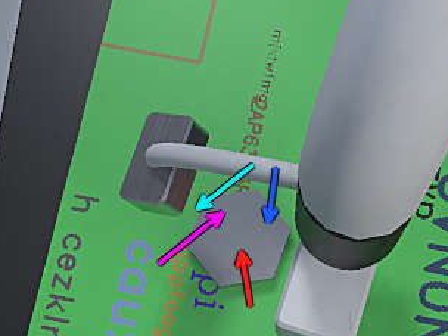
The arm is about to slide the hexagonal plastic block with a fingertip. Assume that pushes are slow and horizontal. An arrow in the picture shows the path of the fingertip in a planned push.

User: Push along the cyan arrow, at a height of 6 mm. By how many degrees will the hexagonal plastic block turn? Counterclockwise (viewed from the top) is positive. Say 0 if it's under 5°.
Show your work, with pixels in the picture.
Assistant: The push goes from (252, 165) to (198, 208).
In the picture, it goes mostly left.
The center of mass is at (239, 238).
The push's line passes above the center of mass.
Pushing left, above the center of mass, turns it counterclockwise.
Answer: 17
